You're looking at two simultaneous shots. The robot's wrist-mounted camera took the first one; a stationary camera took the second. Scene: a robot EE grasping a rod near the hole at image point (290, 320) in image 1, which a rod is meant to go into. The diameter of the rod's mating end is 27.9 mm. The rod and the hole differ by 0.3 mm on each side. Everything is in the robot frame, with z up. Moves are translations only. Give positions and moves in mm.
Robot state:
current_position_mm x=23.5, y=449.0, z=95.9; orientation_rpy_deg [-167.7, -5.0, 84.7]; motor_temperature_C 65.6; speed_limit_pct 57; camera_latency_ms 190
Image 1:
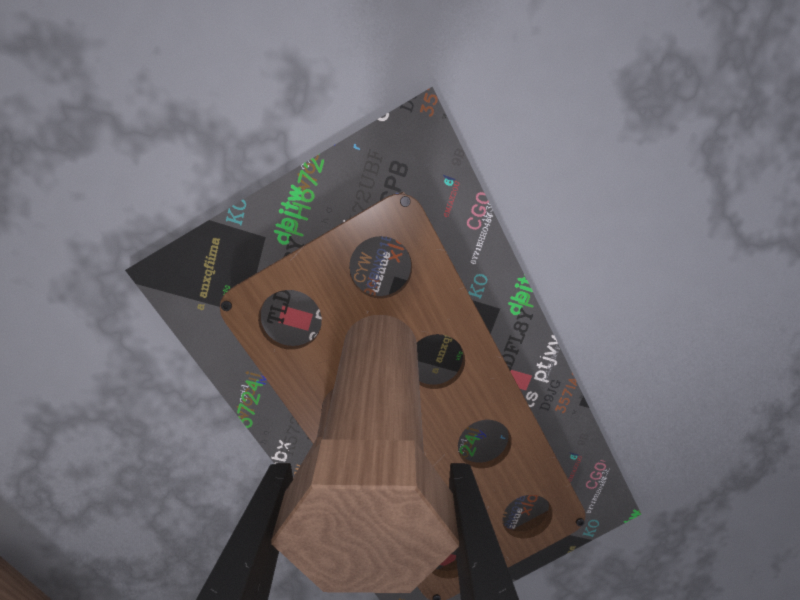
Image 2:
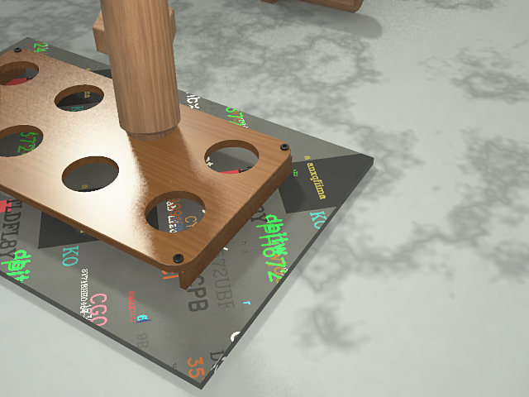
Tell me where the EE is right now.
x=23.5, y=449.0, z=95.9
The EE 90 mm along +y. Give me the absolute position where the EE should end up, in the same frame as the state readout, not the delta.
x=23.5, y=539.0, z=95.9
